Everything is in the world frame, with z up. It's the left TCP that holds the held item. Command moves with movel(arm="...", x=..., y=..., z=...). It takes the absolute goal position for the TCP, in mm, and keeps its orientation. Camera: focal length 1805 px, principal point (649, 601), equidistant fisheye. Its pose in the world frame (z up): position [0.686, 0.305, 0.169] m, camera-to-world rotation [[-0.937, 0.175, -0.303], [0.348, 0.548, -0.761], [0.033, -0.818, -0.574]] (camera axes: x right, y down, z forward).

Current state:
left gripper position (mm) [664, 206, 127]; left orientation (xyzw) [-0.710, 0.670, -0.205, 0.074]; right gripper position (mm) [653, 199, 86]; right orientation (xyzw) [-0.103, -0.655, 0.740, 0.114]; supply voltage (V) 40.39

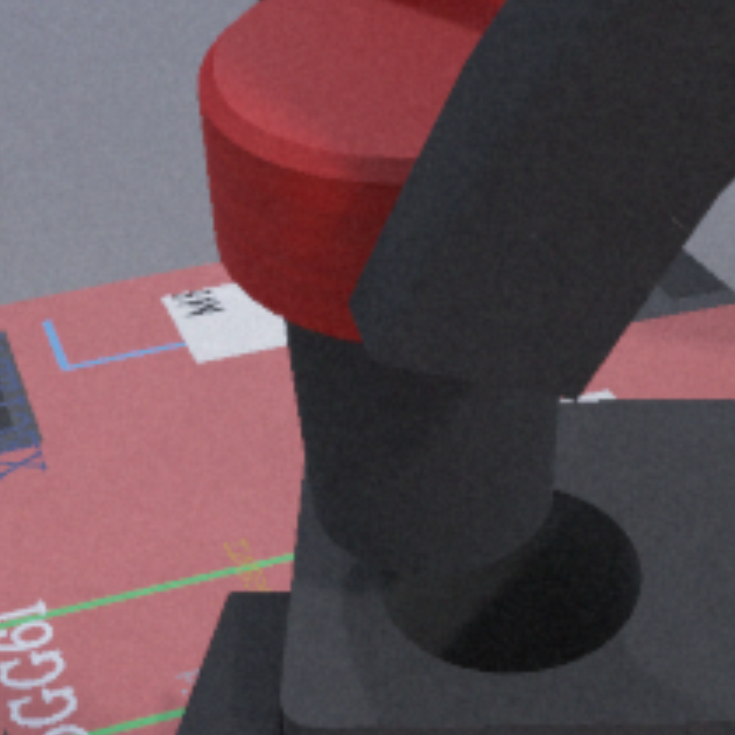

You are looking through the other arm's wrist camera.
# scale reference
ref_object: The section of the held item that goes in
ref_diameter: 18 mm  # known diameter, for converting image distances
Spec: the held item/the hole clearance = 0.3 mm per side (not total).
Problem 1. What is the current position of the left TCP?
[664, 206, 127]
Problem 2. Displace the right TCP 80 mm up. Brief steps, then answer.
Now at [653, 199, 86]
Move by [0, 0, 80]
x: 653 + 0 = 653
y: 199 + 0 = 199
z: 86 + 80 = 166
=> movel(arm="right", x=653, y=199, z=166)
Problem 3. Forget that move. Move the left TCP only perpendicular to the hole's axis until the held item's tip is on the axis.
movel(arm="left", x=660, y=210, z=126)
